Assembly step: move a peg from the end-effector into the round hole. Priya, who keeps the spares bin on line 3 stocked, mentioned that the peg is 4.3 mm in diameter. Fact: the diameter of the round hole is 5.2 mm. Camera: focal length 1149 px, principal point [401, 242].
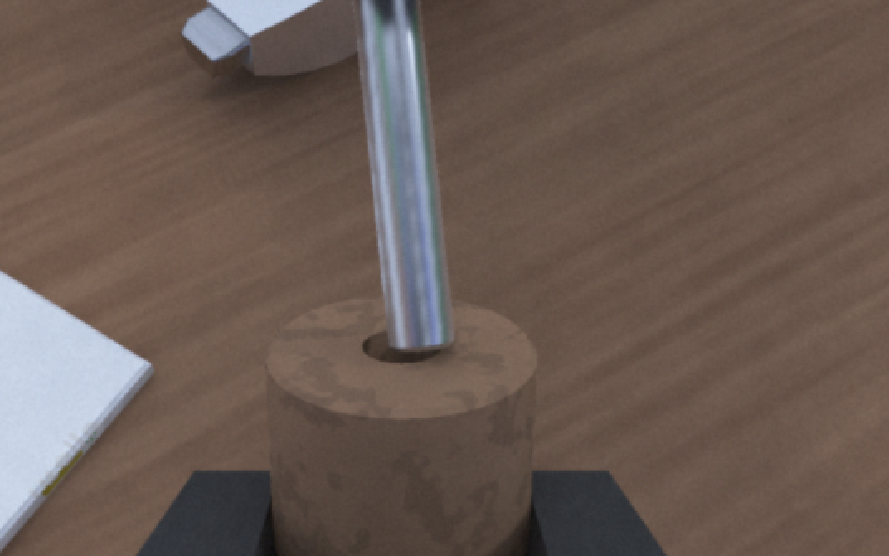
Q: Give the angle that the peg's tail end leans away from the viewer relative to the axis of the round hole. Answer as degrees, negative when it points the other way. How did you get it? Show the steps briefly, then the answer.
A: If it were straight, the peg would be seen about 64° from end-on
It's seen about 82° from end-on
Its tail end leans 82 - 64 = 18° away from the viewer, so its tip points toward the viewer
=> 18

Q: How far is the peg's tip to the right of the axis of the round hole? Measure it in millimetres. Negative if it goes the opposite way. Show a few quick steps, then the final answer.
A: Tip at [422, 347], round hole at [401, 346]
Gap along the axis ≈ 0.7 mm
Pushed straight in, it lands at [422, 357]
Its miss has a component of 21.1 px to the right
Scale that way ≈ 15.3 px/mm
Offset = 21.1 / 15.3 = 1.4 mm
=> 1.4

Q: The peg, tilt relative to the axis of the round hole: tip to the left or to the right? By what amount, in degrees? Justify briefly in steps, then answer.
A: Tip at [422, 347]
20 mm back along its center line: [389, 36]
If it were straight, that would be at [424, 37]
The difference has a component of 35.3 px to the left
At about 16.39 px/mm, that's 35.3 / 16.39 = 2.2 mm
Its tail end leans asin(2.2 / 20) = 6° that way, so its tip points to the right
=> 6° right

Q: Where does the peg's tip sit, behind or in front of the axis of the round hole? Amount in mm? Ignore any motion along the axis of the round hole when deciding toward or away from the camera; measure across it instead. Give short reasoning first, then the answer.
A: Tip at [422, 347], round hole at [401, 346]
Gap along the axis ≈ 0.7 mm
Pushed straight in, it lands at [422, 357]
Its miss has a component of 11.6 px toward the viewer
Scale that way ≈ 6.78 px/mm
Offset = 11.6 / 6.78 = 1.7 mm
=> 1.7 mm in front
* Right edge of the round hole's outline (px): [440, 346]
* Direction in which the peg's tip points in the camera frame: [0.10, 0.99, 0.04]
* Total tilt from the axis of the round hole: 19°
